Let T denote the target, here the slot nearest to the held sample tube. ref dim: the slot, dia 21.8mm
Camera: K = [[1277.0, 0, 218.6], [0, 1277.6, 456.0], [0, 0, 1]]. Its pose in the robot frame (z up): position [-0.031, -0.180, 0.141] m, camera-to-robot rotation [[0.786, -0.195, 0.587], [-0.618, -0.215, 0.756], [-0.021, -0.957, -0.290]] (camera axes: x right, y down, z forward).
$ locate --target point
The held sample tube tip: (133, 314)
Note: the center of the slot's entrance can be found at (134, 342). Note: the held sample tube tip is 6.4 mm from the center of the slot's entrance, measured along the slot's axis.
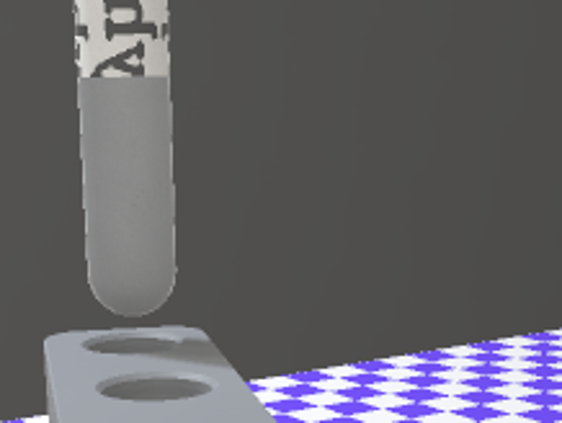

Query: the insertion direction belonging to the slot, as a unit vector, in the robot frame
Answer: [0.00, 0.00, -1.00]

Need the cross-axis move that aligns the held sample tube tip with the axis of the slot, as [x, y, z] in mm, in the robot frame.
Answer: [0.0, 0.1, 0.0]

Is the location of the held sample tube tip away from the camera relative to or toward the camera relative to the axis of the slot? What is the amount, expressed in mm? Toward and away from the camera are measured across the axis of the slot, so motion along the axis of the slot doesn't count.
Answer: Unclear from this view: probably between 5.0 mm toward and 7.0 mm away. A closer look or another angle would help.

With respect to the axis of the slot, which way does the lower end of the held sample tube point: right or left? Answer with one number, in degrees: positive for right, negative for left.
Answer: 0

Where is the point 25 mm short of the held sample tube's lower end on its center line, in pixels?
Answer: (129, 201)

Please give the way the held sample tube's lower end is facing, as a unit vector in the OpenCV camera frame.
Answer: [0.02, 0.96, 0.29]

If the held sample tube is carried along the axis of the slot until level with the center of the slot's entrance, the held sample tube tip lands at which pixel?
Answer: (134, 342)

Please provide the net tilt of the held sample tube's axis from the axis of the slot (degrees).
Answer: 0
